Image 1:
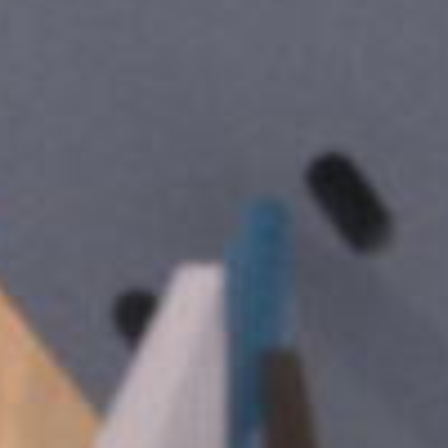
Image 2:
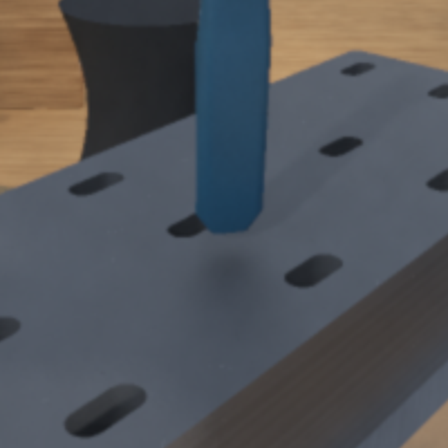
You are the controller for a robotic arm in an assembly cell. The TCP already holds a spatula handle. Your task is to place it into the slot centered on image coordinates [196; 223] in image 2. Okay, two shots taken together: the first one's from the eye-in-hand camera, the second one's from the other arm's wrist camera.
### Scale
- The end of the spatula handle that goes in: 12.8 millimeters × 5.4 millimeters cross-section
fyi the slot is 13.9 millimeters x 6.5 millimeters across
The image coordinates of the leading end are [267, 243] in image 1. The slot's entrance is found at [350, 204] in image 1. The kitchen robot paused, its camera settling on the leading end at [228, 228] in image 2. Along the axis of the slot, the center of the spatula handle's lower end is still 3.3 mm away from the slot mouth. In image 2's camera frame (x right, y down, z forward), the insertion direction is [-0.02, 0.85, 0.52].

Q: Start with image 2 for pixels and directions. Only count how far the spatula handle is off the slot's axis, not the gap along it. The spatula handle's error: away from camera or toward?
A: Toward the camera.
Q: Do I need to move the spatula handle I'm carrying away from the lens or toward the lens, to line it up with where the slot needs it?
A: I need to move it away from the lens.
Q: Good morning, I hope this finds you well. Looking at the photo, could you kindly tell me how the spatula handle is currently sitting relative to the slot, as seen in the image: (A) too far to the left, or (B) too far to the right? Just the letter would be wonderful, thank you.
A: B
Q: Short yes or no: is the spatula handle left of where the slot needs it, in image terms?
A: No
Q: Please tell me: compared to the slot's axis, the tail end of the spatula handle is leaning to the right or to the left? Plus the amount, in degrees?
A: 1.0° right
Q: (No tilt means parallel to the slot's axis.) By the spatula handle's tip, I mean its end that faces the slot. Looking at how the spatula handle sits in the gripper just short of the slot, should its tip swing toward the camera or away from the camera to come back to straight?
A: Its tip should swing 2.6° toward the camera.
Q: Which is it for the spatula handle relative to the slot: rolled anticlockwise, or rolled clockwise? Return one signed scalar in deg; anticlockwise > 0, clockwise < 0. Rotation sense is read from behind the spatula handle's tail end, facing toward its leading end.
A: -35.5
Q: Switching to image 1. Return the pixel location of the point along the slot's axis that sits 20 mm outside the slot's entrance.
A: [361, 240]
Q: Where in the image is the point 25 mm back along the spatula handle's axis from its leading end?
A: [253, 300]
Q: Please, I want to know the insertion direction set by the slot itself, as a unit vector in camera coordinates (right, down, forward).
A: [0.04, -0.32, 0.95]
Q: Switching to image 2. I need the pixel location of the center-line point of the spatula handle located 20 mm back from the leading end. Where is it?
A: [231, 130]
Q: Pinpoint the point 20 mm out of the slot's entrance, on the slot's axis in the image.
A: [195, 128]
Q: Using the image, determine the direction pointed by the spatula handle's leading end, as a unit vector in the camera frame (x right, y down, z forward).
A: [-0.04, 0.83, 0.56]
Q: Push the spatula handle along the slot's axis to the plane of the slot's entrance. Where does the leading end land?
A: [228, 243]
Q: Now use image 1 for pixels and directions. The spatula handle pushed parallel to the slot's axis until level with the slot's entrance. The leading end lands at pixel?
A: [267, 237]
